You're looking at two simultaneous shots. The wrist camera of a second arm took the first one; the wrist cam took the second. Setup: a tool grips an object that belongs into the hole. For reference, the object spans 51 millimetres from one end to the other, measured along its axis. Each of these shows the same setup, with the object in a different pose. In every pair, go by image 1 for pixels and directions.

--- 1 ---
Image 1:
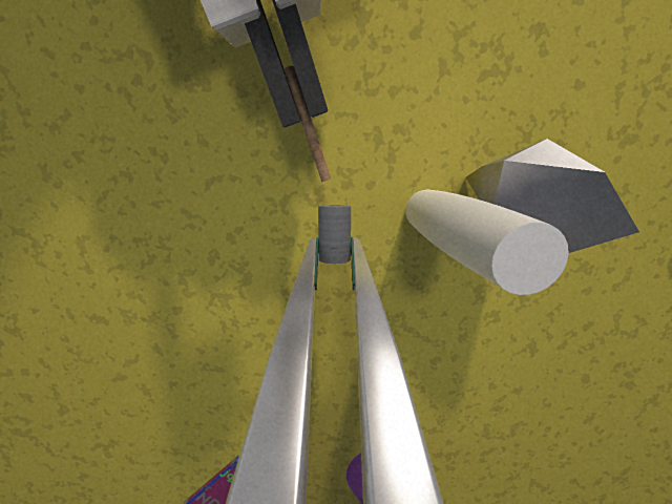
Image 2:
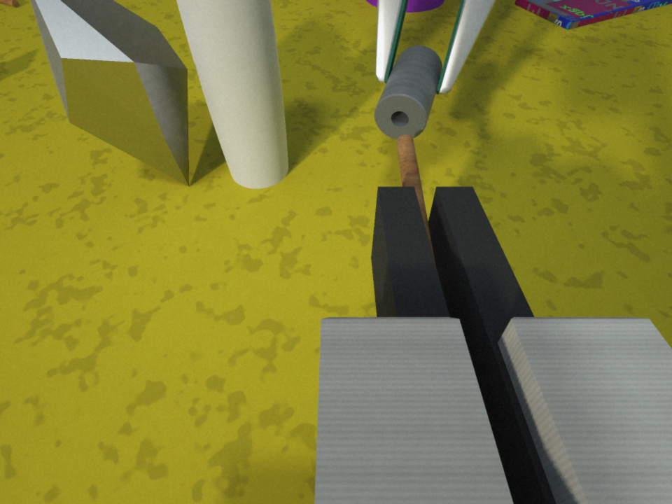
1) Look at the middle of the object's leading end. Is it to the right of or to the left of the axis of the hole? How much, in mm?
left, 4.0 mm
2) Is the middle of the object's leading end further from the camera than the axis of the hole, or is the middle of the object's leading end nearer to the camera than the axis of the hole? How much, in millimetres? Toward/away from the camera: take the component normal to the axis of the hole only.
nearer, 2.1 mm
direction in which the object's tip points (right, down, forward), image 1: [0.32, 0.92, 0.21]

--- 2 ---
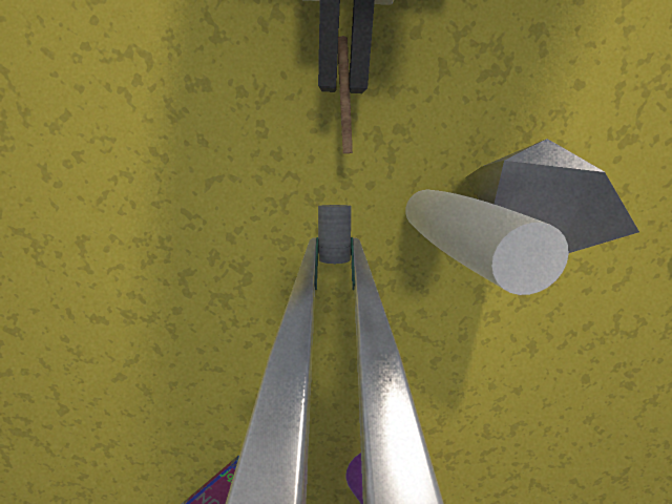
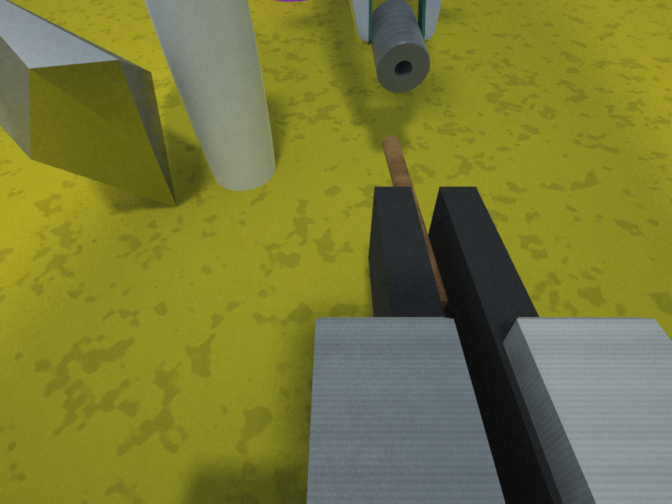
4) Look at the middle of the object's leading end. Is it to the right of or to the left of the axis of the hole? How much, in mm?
right, 6.4 mm
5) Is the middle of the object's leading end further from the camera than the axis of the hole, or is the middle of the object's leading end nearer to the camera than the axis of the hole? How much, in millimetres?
further, 6.6 mm
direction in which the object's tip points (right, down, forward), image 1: [0.06, 0.98, 0.20]

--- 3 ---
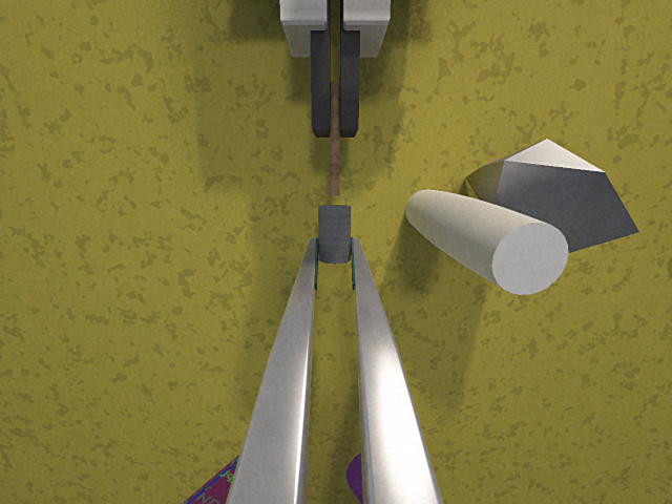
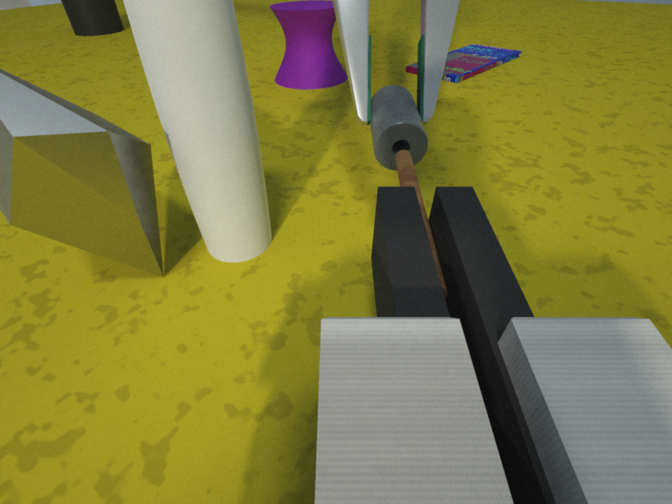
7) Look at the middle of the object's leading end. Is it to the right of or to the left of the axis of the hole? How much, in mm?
0.0 mm
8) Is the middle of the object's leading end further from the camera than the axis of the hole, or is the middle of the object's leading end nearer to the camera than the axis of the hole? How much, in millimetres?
further, 0.3 mm
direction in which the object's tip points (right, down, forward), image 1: [-0.01, 0.98, 0.20]
